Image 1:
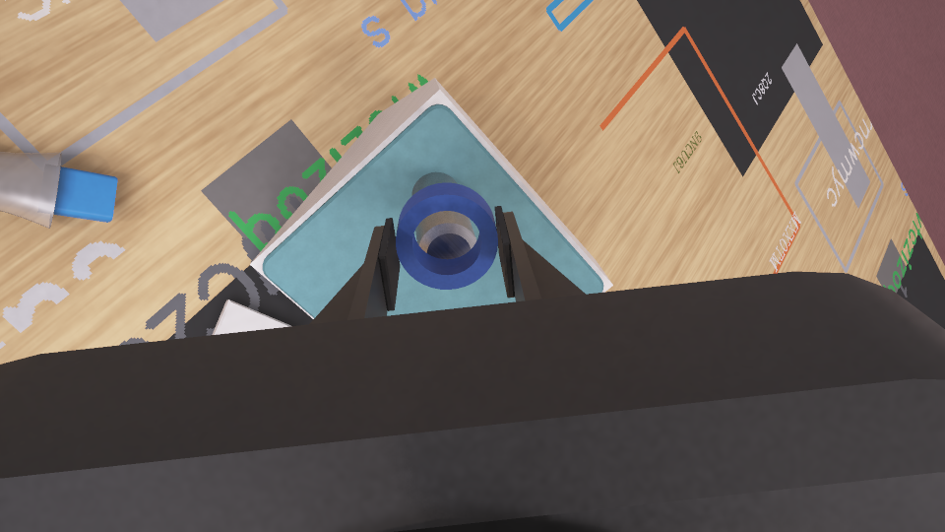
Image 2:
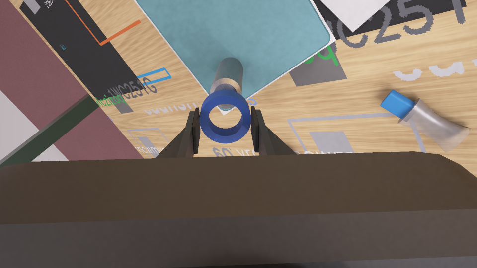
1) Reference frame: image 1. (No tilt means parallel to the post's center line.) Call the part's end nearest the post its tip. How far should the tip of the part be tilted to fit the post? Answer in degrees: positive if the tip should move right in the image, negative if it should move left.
-4°

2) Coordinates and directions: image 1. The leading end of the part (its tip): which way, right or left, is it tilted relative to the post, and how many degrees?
Right, 4°

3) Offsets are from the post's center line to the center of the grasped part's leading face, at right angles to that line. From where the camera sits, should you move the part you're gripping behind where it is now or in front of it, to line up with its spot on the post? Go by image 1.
Behind
